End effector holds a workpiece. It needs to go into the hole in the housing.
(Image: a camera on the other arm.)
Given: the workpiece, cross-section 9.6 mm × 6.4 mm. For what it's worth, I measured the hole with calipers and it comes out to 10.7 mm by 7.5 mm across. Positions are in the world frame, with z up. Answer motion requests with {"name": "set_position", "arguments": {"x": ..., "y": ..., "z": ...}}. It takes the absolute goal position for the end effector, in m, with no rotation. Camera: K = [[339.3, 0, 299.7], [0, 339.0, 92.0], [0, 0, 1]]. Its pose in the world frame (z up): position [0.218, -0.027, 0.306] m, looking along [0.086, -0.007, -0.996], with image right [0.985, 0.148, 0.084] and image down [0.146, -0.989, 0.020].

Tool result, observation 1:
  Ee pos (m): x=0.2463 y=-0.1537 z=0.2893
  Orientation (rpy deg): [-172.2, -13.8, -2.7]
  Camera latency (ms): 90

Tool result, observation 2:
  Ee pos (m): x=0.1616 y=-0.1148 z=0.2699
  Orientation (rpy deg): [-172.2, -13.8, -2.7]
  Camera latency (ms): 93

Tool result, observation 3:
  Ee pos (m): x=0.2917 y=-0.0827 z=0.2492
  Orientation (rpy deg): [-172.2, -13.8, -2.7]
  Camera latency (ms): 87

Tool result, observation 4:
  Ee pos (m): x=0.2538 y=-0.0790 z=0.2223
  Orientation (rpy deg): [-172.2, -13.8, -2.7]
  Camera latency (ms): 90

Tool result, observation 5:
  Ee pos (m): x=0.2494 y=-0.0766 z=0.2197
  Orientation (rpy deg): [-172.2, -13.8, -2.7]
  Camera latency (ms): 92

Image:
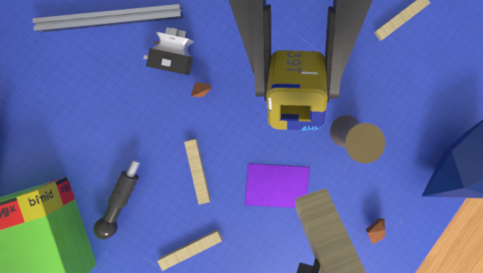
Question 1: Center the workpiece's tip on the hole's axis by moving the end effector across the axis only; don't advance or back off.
{"name": "set_position", "arguments": {"x": 0.2436, "y": -0.0746, "z": 0.2219}}
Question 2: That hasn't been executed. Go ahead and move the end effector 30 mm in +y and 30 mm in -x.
{"name": "set_position", "arguments": {"x": 0.2194, "y": -0.0466, "z": 0.2197}}
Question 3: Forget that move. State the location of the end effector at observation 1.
x=0.2463 y=-0.1537 z=0.2893
